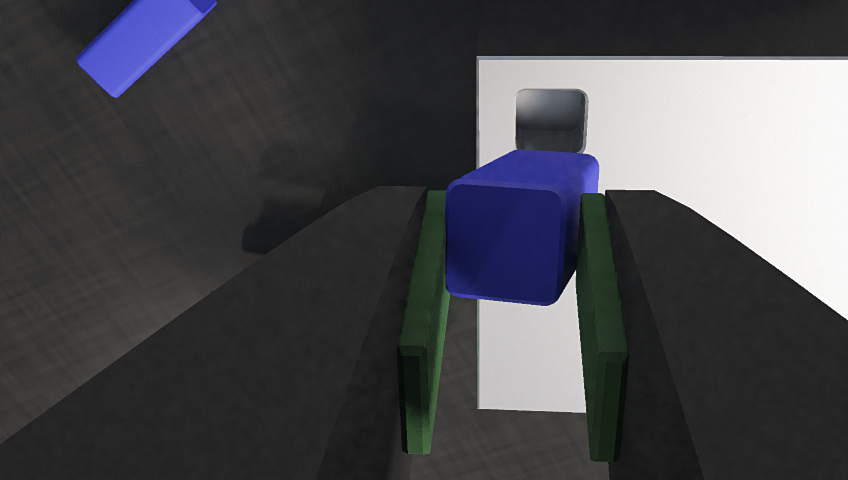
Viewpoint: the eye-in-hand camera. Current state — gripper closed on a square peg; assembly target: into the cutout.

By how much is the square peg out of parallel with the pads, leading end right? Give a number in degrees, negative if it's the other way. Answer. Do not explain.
11
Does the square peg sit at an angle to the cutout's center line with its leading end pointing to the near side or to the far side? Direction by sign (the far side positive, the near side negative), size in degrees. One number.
19
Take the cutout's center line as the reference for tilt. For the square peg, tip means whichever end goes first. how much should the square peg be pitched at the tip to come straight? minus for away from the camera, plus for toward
+19°
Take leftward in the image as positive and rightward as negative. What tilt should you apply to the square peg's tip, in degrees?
9°
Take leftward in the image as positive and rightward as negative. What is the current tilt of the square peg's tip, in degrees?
-9°
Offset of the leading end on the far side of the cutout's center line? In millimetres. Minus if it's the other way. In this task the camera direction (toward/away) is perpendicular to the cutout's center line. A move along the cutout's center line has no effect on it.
-10
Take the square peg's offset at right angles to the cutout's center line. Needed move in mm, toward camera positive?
-10 mm
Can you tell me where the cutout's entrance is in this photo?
(549, 123)
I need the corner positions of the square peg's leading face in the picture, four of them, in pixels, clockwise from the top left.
(509, 152), (596, 157), (590, 244), (505, 237)
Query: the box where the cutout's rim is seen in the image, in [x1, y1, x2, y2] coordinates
[514, 91, 586, 155]
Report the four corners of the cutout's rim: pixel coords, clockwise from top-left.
(516, 91), (586, 91), (582, 155), (514, 154)
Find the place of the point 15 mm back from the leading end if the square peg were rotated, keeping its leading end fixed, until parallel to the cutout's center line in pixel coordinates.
(553, 269)
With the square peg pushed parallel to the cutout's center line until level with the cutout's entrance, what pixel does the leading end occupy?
(543, 60)
